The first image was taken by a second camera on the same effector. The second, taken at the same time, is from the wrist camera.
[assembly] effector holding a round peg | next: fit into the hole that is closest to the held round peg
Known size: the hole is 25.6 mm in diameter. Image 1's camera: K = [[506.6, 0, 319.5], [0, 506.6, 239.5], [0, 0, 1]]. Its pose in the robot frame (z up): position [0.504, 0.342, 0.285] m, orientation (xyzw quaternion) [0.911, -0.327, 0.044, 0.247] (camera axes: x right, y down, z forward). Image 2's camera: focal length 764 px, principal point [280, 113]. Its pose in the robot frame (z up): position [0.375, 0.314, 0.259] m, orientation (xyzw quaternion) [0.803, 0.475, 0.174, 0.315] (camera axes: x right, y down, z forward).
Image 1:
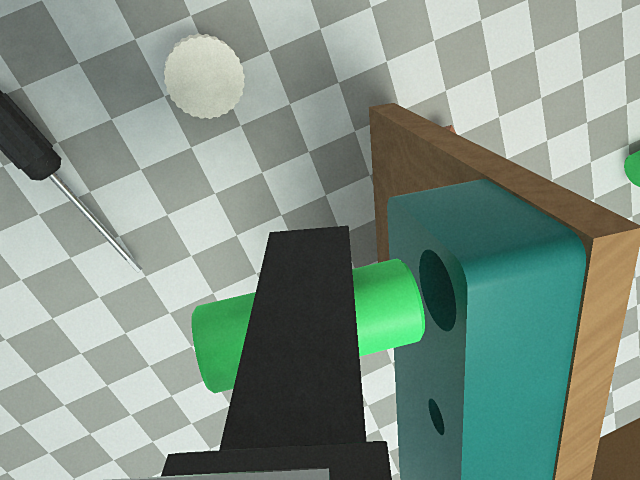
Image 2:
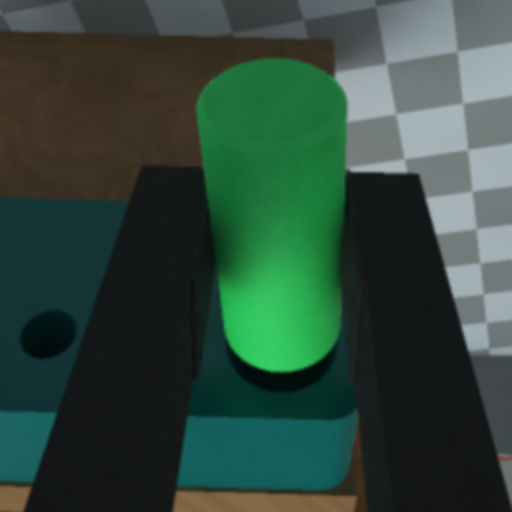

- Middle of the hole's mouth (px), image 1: [436, 290]
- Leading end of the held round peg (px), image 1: [410, 298]
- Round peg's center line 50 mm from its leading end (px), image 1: [247, 338]
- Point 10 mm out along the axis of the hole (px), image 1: [405, 297]
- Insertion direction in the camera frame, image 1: [0.96, -0.20, 0.17]
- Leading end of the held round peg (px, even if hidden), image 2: [282, 323]
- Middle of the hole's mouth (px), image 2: [281, 340]
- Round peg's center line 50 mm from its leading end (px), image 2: [274, 155]
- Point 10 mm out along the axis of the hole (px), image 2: [282, 315]
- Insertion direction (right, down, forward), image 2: [-0.02, 0.74, 0.67]
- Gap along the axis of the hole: 9 mm
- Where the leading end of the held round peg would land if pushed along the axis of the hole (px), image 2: [281, 345]
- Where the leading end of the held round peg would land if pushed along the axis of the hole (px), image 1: [438, 292]
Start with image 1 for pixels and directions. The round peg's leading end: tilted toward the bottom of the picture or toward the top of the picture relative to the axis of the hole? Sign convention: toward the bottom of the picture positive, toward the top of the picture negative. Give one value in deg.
-1
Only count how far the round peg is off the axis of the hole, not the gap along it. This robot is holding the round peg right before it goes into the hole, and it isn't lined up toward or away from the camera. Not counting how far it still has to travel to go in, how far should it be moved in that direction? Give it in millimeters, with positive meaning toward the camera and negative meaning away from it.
-1 mm
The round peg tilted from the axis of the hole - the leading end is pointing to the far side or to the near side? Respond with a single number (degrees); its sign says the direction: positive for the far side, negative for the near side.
-4
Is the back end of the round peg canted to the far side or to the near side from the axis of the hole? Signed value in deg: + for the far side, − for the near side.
4
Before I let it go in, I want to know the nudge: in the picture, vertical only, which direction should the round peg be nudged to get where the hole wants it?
Up
